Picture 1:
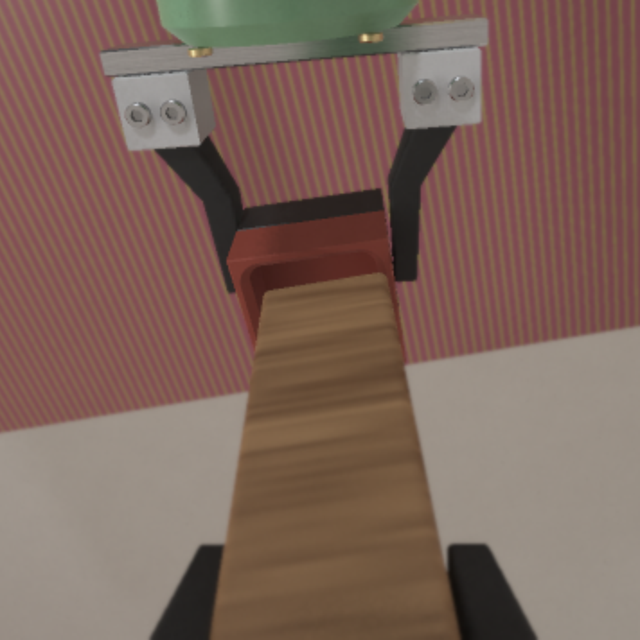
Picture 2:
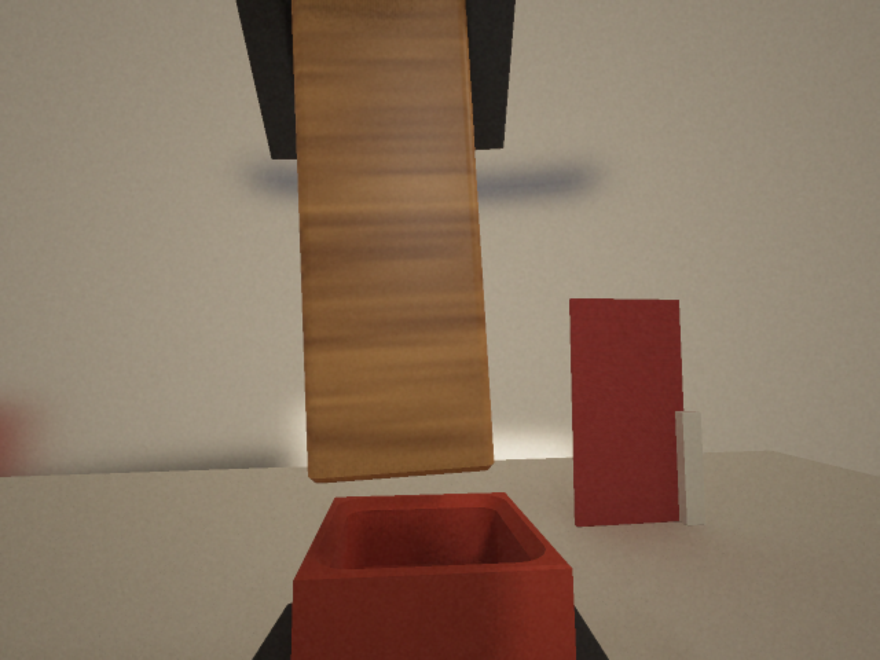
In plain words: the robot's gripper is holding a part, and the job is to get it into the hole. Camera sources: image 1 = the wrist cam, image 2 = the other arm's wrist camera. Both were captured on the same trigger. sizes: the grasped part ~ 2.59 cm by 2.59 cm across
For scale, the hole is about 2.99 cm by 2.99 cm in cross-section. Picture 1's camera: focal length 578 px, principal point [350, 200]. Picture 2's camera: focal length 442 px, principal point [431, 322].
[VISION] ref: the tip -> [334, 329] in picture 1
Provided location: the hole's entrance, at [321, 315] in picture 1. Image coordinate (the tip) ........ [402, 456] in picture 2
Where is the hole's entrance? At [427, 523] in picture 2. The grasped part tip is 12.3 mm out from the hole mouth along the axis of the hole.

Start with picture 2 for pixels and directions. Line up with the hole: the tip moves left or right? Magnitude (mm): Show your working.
Tip at [402, 456], hole at [427, 523]
Gap along the axis ≈ 12.3 mm
Pushed straight in, it lands at [402, 535]
Its miss has a component of 24.9 px left
Scale that way ≈ 5.98 px/mm
Offset = 24.9 / 5.98 = 4.2 mm
Answer: right, 4.2 mm
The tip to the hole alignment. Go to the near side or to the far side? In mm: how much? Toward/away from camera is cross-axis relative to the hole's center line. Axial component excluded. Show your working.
Picture 2: tip at [402, 456], hole at [427, 523]
Picture 1: tip at [334, 329], hole at [321, 315]
Let g be the gap along the axis, d the offset away from picture 2's camera, and s the offset to the right in picture 2
s ≈ -4.2 mm
In picture 2 it looks 10.0 mm out along the axis: 0.95 g + 0.31 d + 0.01 s = 10.0
In picture 1 it looks 2.9 mm out along the axis: 0.62 g + 0.77 d + 0.15 s = 2.9
Solving: g = 12.3 mm, d = -5.3 mm
Answer: far side, 5.3 mm
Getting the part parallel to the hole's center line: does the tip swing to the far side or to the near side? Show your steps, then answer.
Tip at [402, 456]
50 mm back along its center line: [387, 161]
If it were straight, that would be at [402, 166]
The difference has a component of 5.3 px to the near side
At about 2.69 px/mm, that's 5.3 / 2.69 = 2.0 mm
Its tail end leans asin(2.0 / 50) = 2° that way, so its tip points to the far side
Answer: near side
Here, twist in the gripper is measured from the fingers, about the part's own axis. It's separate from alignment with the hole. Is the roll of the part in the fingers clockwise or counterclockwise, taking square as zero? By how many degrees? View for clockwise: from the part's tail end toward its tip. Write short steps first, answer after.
Across its tip, its midline runs from [327, 462] to [474, 451]
Square in the fingers, that would run from [330, 459] to [475, 454]
So it's rolled about 9° counterclockwise
Answer: counterclockwise, 9°
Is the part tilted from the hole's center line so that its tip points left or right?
right
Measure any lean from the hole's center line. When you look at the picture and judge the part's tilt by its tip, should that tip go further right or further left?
The tip should go further left.
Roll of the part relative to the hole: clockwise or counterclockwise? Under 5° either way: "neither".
neither
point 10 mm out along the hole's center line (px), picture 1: [319, 343]
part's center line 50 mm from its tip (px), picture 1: [343, 552]
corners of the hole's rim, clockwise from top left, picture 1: [245, 272], [374, 254], [390, 355], [273, 369]
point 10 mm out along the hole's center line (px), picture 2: [426, 464]
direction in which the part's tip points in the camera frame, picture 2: [0.05, 1.00, -0.07]
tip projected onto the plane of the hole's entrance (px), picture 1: [335, 295]
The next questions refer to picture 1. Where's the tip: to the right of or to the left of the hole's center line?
right
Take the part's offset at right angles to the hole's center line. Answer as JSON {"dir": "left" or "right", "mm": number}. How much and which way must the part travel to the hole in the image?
{"dir": "left", "mm": 3.2}
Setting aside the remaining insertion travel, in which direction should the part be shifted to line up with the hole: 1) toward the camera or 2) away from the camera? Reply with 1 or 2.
2
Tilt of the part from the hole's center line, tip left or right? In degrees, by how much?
left, 2°
